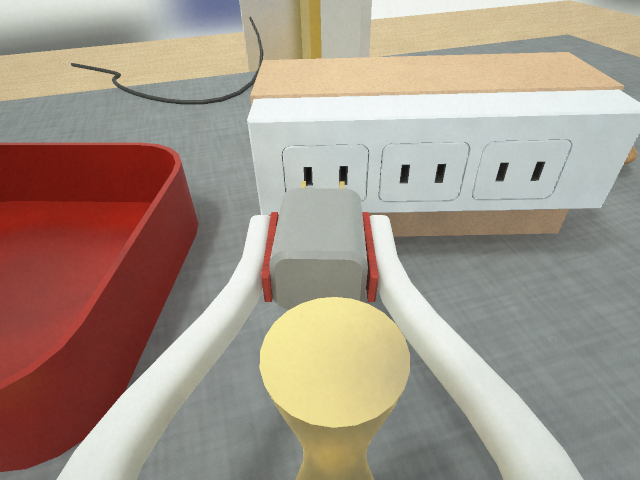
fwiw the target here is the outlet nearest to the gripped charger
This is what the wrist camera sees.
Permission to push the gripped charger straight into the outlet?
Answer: No. Swing the gripped charger's rear end 3.1 degrees away from the viewer, pivoting on its tip. Shift the gripped charger 1.1 mm to the right and 1.8 mm away from the viewer. Then guide it straight in.
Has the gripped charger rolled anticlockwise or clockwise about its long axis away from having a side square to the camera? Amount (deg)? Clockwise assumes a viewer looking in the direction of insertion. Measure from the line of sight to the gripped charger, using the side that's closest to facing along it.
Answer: 2.0 degrees anticlockwise
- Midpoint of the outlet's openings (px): (325, 176)
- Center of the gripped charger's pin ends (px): (322, 188)
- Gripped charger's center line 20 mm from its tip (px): (321, 222)
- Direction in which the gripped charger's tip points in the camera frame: [0.03, -0.60, 0.80]
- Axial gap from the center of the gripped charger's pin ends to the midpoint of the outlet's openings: 11.2 mm
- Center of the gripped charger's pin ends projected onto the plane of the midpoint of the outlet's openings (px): (322, 171)
